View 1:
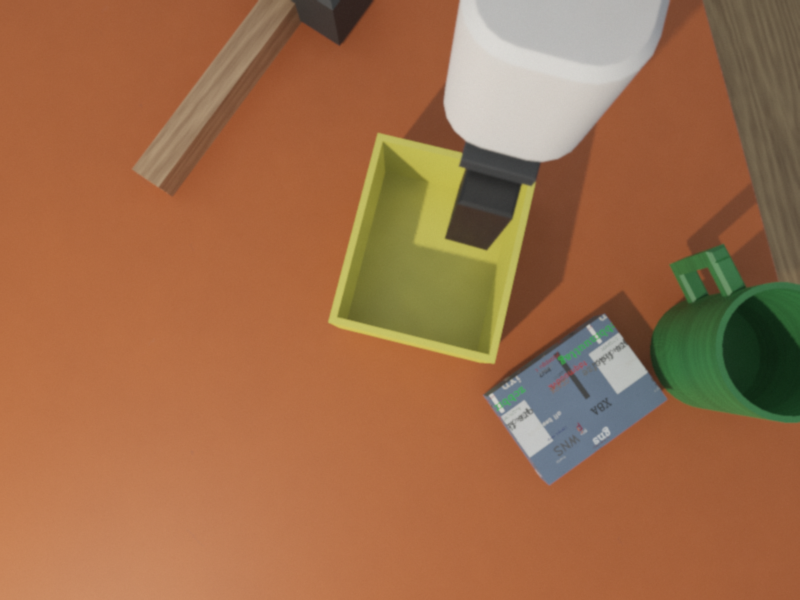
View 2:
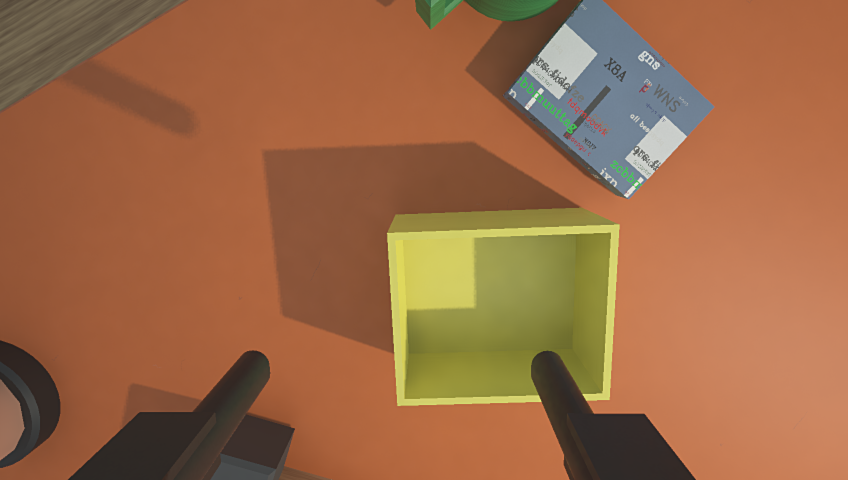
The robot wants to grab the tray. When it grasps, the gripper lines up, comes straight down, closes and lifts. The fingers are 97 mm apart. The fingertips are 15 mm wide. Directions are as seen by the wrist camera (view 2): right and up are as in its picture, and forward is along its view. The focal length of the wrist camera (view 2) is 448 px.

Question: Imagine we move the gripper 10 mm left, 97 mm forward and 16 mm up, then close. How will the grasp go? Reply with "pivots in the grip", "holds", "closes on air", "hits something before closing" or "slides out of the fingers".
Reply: holds

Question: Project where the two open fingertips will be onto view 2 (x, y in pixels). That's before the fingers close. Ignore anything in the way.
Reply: (309, 292) and (474, 292)

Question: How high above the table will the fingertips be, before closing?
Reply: 29 mm

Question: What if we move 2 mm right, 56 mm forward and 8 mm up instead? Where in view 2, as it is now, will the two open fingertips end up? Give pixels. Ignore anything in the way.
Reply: (313, 319) and (507, 319)

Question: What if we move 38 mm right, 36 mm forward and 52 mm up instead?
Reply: (382, 231) and (595, 230)
